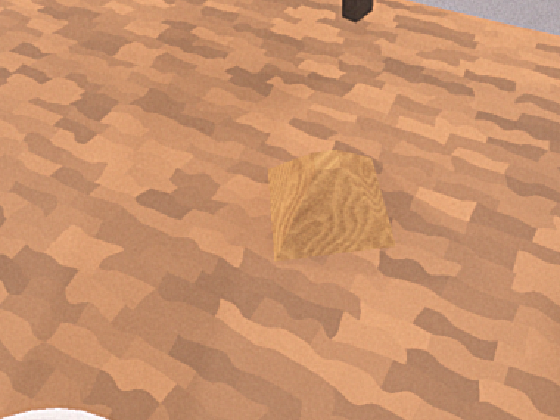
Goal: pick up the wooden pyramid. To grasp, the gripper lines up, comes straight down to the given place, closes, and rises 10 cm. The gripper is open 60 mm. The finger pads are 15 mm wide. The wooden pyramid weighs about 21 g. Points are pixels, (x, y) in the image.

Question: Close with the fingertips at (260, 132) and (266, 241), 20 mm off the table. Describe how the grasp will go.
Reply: The fingers miss it, and close on air.
